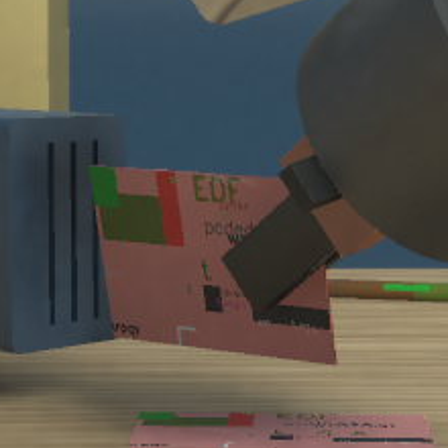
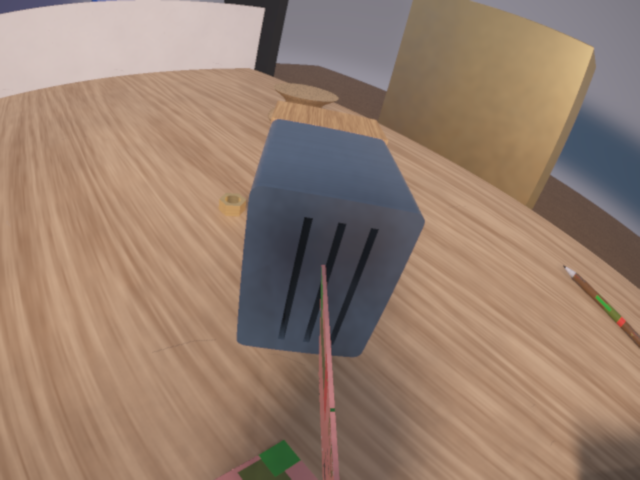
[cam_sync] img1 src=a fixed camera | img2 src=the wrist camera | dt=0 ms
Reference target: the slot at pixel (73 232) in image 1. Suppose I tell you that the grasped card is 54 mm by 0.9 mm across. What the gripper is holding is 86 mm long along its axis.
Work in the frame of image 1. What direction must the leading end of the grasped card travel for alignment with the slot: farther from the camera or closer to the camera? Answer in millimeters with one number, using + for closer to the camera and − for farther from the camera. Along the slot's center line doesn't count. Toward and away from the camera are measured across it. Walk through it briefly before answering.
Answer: Image 1: tip at [102, 252], slot at [73, 232]
Image 2: tip at [321, 329], slot at [321, 292]
Let g be the gap along the axis, d the offset away from image 1's camera, and s the offset downward in image 1
s ≈ 5.2 mm
In image 1 it looks 9.1 mm out along the axis: 0.72 g + 0.69 d = 9.1
In image 2 it looks -0.5 mm across the axis (right is positive): 0.93 d - 0.38 s = -0.5
Solving: g = 11.1 mm, d = 1.6 mm
Answer: +1.6

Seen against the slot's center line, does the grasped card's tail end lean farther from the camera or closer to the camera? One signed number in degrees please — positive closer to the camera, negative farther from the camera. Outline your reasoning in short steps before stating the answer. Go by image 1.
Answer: Tip at [102, 252]
50 mm back along its center line: [228, 264]
If it were straight, that would be at [227, 265]
The difference has a component of 0.4 px farther from the camera
At about 2.21 px/mm, that's 0.4 / 2.21 = 0.2 mm
Its tail end leans asin(0.2 / 50) = 0° that way
Answer: 0

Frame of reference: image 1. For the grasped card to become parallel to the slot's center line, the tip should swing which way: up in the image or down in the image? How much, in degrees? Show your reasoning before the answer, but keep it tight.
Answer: Tip at [102, 252]
50 mm back along its center line: [228, 264]
If it were straight, that would be at [227, 265]
The difference has a component of 1.1 px up in the image
At about 3.44 px/mm, that's 1.1 / 3.44 = 0.3 mm
Its tail end leans asin(0.3 / 50) = 0° that way
Answer: 0°

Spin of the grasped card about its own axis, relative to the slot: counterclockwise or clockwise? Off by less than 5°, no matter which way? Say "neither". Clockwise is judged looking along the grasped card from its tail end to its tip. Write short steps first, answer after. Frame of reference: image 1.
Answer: Across its tip, its midline runs from [90, 170] to [114, 332]
Matched to the slot, that would run from [101, 167] to [103, 335]
So it's rolled about 11° counterclockwise
Answer: counterclockwise
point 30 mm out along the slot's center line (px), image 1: [146, 239]
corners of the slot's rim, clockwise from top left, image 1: [70, 141], [75, 140], [77, 321], [71, 322]
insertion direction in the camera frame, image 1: [-0.80, -0.12, 0.58]
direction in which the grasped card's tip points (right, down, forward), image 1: [-0.81, -0.12, 0.58]
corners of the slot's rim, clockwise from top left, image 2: [338, 222], [346, 223], [309, 342], [302, 341]
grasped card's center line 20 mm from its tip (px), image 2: [323, 384]
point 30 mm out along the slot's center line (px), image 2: [324, 371]
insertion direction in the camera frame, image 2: [-0.03, -0.60, 0.80]
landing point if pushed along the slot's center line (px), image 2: [320, 303]
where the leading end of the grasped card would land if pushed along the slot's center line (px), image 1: [75, 249]

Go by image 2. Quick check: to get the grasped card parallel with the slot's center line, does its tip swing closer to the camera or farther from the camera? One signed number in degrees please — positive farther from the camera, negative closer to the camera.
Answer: 0

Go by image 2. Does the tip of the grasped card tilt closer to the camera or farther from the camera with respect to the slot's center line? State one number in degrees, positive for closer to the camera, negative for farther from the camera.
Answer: 0
